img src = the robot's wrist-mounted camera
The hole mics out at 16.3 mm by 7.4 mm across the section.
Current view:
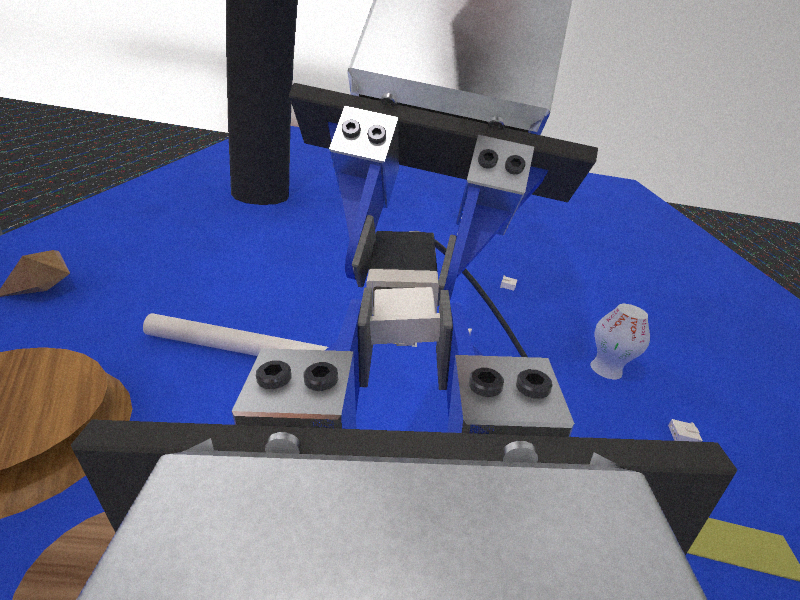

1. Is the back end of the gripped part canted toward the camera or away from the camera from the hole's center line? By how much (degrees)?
Away, 2°
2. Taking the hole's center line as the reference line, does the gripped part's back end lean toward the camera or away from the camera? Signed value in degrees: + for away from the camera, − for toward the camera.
2
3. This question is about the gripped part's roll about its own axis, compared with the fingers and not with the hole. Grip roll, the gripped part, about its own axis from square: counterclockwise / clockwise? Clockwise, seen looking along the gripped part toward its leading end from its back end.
Counterclockwise
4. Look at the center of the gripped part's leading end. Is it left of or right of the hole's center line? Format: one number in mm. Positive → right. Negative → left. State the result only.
0.5
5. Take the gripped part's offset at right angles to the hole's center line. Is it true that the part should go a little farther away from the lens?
Yes
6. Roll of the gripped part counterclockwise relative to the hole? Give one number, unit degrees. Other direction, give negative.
4
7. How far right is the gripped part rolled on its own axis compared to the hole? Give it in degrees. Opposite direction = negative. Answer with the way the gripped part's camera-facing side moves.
-4
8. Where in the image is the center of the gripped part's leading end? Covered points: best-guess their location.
(403, 298)
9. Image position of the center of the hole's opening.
(402, 298)
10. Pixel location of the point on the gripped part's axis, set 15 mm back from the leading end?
(405, 331)
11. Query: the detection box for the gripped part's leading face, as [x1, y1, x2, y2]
[374, 286, 432, 309]
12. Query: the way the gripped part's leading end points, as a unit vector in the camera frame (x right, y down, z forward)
[-0.02, -0.54, 0.84]
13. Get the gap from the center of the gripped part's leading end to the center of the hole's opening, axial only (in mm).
2.1 mm
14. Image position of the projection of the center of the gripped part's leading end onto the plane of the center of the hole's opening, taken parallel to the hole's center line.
(404, 294)
